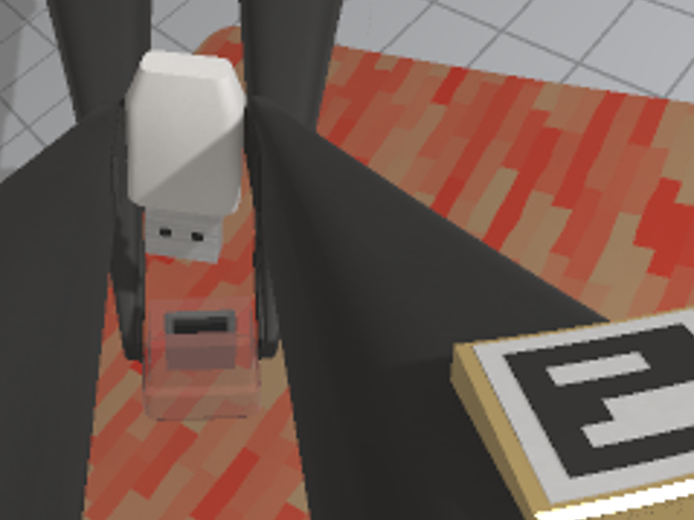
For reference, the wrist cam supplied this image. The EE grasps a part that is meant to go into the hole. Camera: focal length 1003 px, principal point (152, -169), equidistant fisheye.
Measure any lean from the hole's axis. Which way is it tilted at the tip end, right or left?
left
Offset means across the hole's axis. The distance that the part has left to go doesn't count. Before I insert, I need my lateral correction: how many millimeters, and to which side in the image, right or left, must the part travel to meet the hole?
2.5 mm, right
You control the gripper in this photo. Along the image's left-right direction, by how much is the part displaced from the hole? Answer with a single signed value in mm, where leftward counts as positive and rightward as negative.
+2.5 mm
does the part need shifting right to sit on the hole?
yes
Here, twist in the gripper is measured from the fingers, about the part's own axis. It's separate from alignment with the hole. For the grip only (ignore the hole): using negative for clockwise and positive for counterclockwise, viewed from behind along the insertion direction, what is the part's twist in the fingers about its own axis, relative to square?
-13°
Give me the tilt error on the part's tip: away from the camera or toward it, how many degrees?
Toward the camera, 6°
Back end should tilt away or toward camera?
toward
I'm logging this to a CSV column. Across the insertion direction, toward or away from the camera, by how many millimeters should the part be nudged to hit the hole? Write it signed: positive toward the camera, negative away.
2.4
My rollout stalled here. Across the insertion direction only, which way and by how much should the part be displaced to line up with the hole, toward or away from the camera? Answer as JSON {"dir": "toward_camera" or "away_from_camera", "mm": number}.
{"dir": "toward_camera", "mm": 2.4}
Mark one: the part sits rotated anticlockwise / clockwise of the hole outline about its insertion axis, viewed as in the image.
clockwise
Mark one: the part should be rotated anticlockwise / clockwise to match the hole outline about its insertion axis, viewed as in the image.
anticlockwise
